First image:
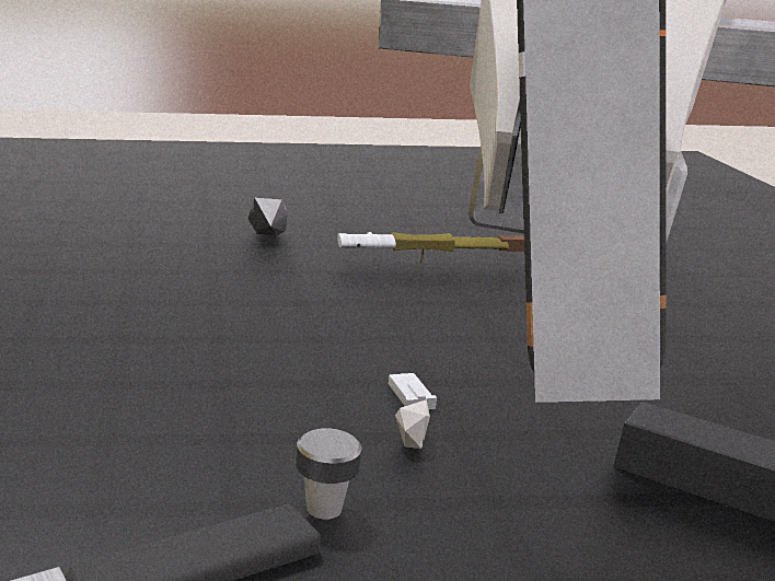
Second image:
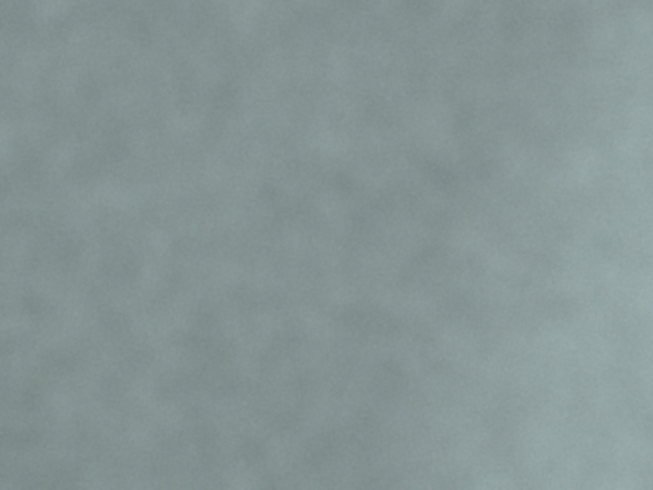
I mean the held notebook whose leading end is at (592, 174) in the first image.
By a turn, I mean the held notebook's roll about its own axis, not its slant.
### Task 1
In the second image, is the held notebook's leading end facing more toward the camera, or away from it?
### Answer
away
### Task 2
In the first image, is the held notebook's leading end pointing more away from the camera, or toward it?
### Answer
toward
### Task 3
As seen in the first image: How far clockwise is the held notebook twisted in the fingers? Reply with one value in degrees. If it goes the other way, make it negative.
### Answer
-12.5
